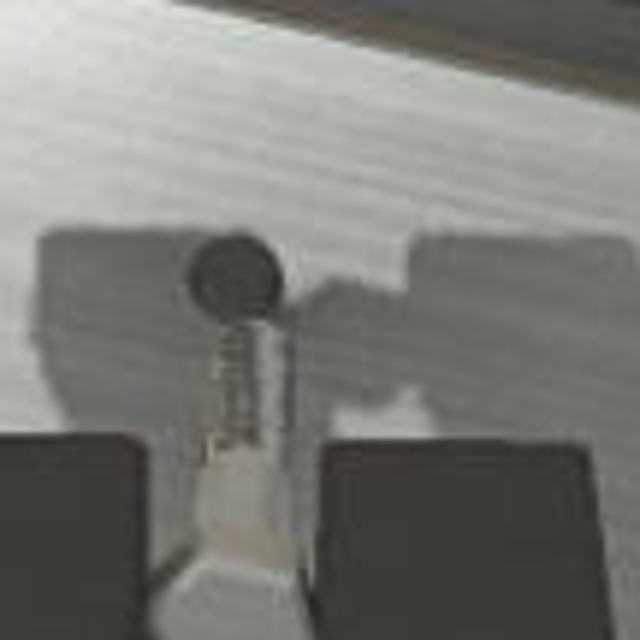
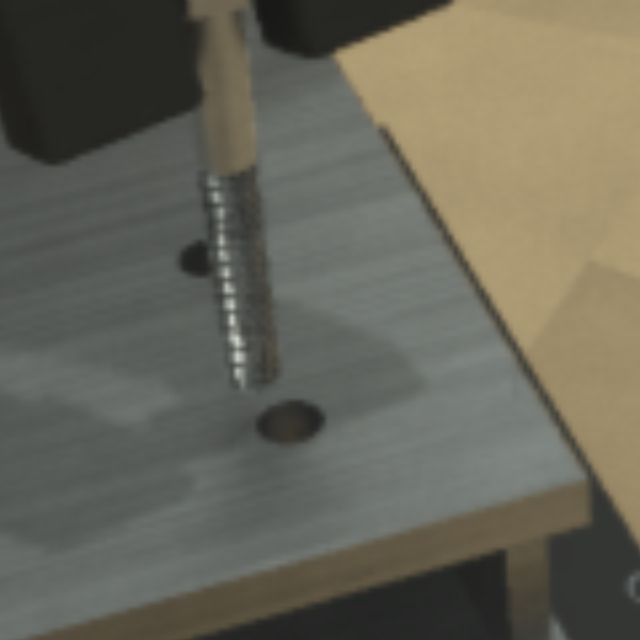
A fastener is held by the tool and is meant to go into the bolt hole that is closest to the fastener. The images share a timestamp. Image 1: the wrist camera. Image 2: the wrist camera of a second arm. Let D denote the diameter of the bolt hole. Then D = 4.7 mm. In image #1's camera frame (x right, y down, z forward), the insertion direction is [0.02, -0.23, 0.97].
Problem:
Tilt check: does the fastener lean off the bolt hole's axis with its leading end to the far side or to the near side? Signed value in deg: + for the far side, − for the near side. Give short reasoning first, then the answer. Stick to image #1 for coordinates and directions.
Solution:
Leading end at (253, 357)
30 mm back along its center line: (233, 608)
If it were straight, that would be at (247, 630)
The difference has a component of 21.8 px to the near side
At about 23.93 px/mm, that's 21.8 / 23.93 = 0.9 mm
Its tail end leans asin(0.9 / 30) = 2° that way, so its leading end points to the far side
=> 2
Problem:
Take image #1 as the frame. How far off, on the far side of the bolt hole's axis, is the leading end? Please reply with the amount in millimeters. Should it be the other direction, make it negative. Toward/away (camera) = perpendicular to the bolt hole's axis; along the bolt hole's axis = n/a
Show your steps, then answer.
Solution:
Image #1: leading end at (253, 357), bolt hole at (236, 279)
Image #2: leading end at (252, 375), bolt hole at (290, 422)
Let g be the gap along the axis, d the offset away from image #1's camera, and s the offset to the right in image #1
s ≈ 1.0 mm
In image #1 it looks 3.7 mm out along the axis: 0.33 g + 0.95 d - 0.01 s = 3.7
In image #2 it looks 3.5 mm out along the axis: 0.78 g + 0.57 d - 0.25 s = 3.5
Solving: g = 2.6 mm, d = 3.0 mm
=> 3.0
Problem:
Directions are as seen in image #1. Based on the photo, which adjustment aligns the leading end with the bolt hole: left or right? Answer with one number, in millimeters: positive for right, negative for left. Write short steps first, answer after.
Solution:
Leading end at (253, 357), bolt hole at (236, 279)
Gap along the axis ≈ 2.5 mm
Pushed straight in, it lands at (253, 339)
Its miss has a component of 19.5 px right
Scale that way ≈ 20.57 px/mm
Offset = 19.5 / 20.57 = 0.9 mm
=> -0.9
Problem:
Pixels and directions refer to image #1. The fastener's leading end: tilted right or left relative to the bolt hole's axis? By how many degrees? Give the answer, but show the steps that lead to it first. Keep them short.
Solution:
Leading end at (253, 357)
30 mm back along its center line: (233, 608)
If it were straight, that would be at (247, 630)
The difference has a component of 15.4 px left
At about 25.89 px/mm, that's 15.4 / 25.89 = 0.6 mm
Its tail end leans asin(0.6 / 30) = 1° that way, so its leading end points right
=> 1° right
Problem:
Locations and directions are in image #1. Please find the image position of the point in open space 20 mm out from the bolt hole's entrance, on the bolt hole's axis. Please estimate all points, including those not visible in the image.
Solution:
(230, 434)
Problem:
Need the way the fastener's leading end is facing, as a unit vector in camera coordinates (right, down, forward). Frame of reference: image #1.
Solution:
[0.04, -0.20, 0.98]
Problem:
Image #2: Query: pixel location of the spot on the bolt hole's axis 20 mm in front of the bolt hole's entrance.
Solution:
(253, 171)
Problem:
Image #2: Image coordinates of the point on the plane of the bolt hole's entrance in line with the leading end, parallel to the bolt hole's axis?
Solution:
(257, 404)
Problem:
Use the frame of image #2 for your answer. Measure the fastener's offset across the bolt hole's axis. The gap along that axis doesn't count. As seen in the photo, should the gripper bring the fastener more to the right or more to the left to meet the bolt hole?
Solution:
It should bring it more to the right.
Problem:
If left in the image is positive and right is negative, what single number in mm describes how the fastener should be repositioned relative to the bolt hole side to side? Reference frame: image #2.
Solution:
-2.1 mm
